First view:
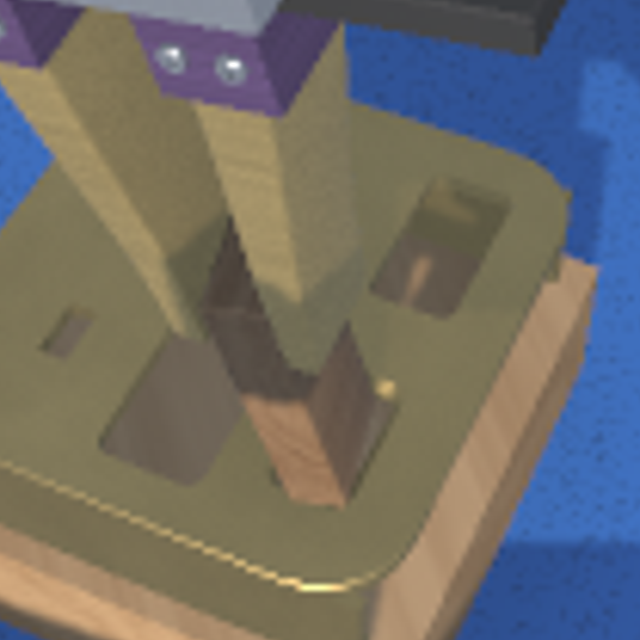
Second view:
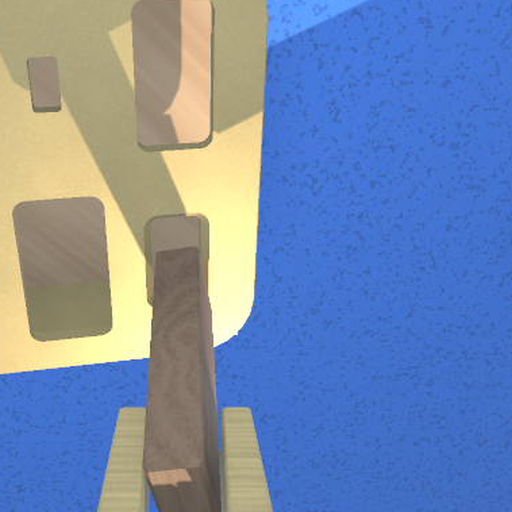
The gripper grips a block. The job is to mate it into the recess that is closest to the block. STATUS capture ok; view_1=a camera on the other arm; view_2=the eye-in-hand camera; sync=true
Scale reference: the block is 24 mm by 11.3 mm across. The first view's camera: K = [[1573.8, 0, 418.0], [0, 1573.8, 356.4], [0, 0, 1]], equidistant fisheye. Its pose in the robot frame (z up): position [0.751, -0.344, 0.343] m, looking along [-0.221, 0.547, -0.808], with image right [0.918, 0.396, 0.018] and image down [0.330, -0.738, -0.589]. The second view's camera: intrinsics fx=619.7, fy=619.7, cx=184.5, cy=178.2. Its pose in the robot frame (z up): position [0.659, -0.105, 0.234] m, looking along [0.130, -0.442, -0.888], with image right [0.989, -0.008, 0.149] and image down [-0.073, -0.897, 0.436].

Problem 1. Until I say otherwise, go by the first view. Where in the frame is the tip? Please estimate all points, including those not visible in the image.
(334, 449)
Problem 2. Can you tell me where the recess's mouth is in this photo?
(337, 433)
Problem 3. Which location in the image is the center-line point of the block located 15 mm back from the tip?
(316, 407)
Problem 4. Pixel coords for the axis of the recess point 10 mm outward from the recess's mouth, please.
(335, 403)
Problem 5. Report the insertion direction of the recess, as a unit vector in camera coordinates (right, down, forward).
[-0.02, 0.59, 0.81]
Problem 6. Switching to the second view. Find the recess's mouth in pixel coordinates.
(177, 262)
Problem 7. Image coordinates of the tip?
(184, 280)
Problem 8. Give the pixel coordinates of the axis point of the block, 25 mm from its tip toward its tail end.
(184, 352)
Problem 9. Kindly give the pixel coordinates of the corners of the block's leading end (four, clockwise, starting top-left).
(159, 251), (194, 246), (208, 307), (175, 312)
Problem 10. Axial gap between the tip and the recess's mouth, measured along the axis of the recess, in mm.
2.1 mm
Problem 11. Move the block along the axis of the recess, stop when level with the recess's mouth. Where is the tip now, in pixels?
(183, 276)
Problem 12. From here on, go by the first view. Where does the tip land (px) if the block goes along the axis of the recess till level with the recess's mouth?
(334, 455)
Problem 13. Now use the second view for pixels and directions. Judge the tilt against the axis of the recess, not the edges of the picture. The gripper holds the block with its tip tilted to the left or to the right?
The tip is tilted to the right.
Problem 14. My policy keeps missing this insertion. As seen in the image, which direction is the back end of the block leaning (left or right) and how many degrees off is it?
Left, 10 degrees
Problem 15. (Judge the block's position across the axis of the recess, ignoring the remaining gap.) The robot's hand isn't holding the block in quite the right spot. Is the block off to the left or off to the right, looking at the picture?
It's off to the right.
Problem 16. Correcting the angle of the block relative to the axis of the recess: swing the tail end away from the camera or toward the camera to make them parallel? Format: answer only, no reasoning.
toward
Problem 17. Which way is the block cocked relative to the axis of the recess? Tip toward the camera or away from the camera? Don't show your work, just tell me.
toward
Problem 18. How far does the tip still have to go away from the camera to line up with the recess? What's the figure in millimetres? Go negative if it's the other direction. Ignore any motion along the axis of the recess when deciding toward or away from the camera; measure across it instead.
-4.9
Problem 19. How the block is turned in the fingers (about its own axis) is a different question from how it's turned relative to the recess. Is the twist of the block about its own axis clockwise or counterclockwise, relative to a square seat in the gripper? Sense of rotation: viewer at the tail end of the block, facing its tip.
counterclockwise
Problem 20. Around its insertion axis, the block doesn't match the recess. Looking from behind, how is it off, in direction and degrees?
Counter-clockwise by 10°
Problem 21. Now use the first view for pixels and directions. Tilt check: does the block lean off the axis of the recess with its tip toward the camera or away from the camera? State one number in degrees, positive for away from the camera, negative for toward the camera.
2
